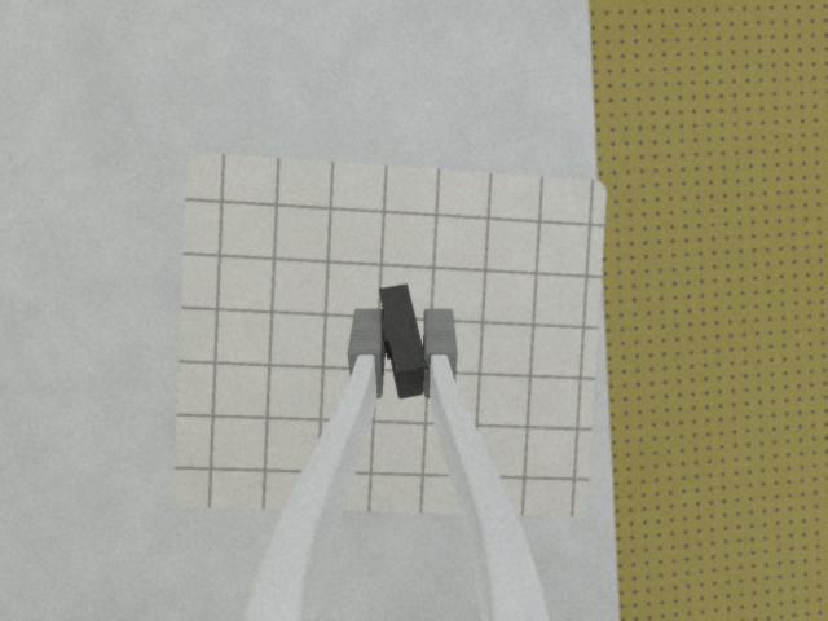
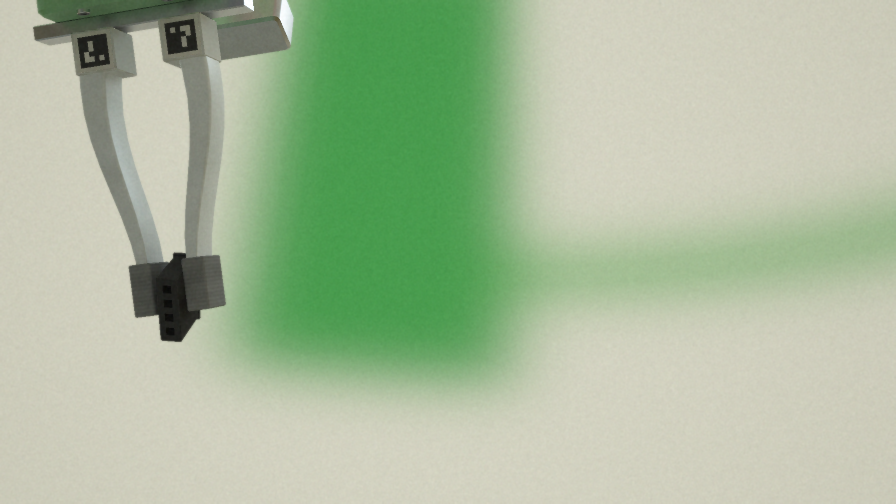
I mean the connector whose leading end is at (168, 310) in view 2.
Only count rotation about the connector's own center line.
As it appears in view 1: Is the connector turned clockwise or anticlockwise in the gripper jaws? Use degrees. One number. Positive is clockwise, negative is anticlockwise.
-12
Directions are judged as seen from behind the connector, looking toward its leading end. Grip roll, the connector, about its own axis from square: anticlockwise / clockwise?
Anticlockwise
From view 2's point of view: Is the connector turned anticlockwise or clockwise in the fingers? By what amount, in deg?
12° clockwise
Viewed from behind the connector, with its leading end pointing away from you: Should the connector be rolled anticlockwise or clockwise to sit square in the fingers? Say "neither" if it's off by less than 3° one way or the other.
Clockwise
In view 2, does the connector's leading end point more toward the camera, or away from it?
Toward
